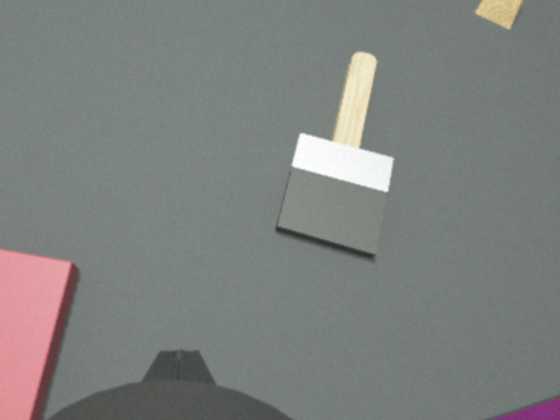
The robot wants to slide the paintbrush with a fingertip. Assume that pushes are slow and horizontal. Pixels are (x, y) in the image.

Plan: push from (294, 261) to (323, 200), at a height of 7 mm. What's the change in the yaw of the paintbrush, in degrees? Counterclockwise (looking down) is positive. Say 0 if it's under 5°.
0
